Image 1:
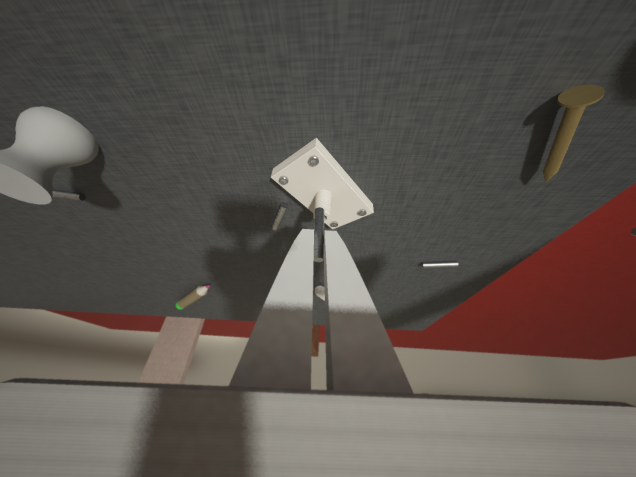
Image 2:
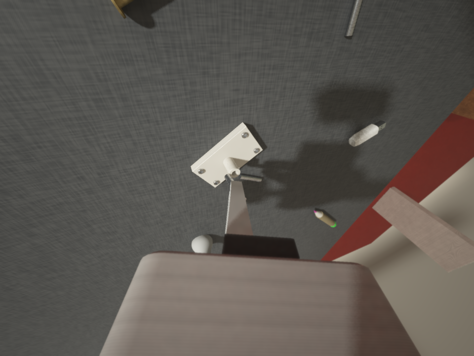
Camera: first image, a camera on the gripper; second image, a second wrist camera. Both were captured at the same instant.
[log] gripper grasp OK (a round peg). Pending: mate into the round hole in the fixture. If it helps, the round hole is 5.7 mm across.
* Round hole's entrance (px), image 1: (322, 217)
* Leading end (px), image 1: (319, 210)
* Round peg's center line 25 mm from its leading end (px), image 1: (318, 251)
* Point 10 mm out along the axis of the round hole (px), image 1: (321, 231)
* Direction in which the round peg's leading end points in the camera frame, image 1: [0.04, -0.88, 0.48]
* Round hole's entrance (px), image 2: (234, 173)
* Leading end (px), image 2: (227, 176)
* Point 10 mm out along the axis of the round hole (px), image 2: (238, 180)
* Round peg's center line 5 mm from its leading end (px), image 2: (229, 179)
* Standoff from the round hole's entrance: 0 mm
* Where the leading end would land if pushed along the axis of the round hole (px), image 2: (227, 176)
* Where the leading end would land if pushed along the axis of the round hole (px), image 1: (319, 209)
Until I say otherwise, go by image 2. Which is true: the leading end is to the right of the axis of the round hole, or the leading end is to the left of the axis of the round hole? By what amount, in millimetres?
Left, 7 mm
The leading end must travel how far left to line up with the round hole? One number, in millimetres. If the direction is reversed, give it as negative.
-7
